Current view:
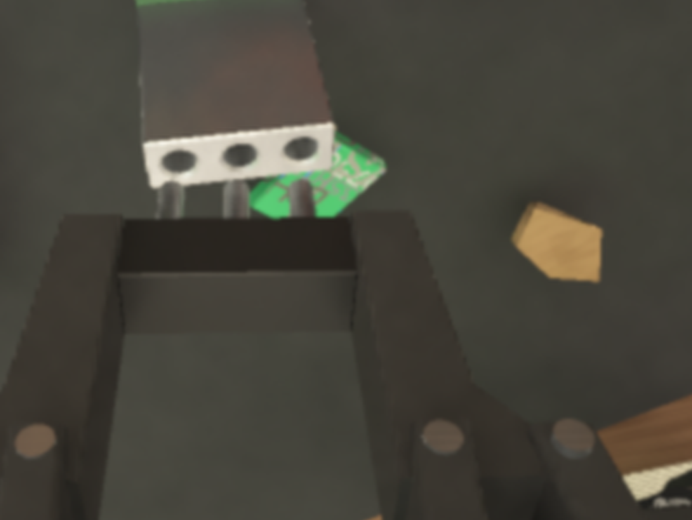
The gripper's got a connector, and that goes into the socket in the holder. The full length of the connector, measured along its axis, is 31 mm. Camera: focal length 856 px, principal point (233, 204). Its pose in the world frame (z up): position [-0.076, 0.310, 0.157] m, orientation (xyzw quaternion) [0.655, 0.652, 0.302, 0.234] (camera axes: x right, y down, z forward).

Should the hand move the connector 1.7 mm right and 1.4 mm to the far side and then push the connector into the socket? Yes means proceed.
No. Tilt the connector's back end 4 degrees right and 14 degrees to the far side, pivoting on its leading end. Turn it 3 degrees counterclockwise, as seen from its back end. Then make that move, and slide it straight in.

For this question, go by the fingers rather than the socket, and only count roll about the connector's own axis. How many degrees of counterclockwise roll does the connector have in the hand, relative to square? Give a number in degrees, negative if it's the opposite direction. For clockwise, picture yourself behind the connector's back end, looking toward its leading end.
0

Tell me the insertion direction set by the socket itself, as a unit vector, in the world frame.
[-0.09, -0.01, -1.00]

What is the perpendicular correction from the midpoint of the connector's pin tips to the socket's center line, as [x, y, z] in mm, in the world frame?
[1.2, 1.8, -0.1]
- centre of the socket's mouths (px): (240, 158)
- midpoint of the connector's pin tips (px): (236, 189)
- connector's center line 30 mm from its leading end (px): (237, 299)
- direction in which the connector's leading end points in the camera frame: [0.00, -0.60, 0.80]

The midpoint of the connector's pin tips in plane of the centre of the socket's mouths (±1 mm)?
no
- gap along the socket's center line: 9.3 mm
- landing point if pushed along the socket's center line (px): (231, 154)
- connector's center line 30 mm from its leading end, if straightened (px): (254, 326)
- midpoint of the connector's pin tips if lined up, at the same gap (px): (245, 193)
